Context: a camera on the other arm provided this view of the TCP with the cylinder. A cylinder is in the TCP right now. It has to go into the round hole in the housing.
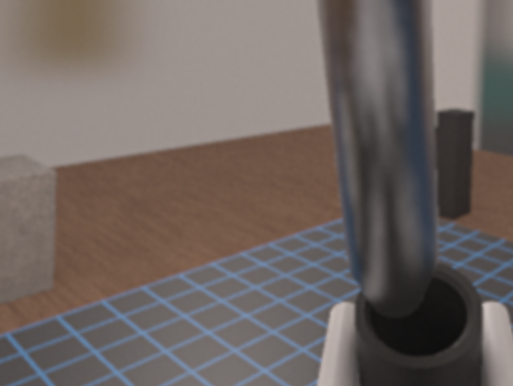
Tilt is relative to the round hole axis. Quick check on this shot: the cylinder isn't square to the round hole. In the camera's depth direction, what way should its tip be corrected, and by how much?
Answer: Toward the camera, 2°
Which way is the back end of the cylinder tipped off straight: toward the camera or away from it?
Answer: The back end is tipped toward the camera.
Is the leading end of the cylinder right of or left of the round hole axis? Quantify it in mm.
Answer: Left, 3.7 mm
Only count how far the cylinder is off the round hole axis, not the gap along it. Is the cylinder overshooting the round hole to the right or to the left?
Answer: left
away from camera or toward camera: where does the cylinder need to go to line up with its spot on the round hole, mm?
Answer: toward camera, 2.6 mm
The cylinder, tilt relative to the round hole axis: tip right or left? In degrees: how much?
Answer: Right, 1°
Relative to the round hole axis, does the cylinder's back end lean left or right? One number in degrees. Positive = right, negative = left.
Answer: -1
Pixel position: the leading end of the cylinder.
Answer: (395, 294)
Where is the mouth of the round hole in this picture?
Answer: (418, 308)
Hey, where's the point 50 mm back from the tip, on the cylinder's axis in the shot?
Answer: (376, 24)
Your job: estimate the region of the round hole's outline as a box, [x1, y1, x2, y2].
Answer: [369, 270, 467, 351]
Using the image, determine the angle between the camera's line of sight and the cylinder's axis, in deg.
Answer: 41°
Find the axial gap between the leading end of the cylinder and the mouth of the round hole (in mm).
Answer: 0.3 mm
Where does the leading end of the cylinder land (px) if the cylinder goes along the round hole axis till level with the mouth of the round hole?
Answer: (395, 295)
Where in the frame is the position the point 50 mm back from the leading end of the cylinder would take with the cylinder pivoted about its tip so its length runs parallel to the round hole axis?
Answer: (383, 18)
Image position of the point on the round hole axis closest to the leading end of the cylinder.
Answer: (418, 306)
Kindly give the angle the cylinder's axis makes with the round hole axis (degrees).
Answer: 2°
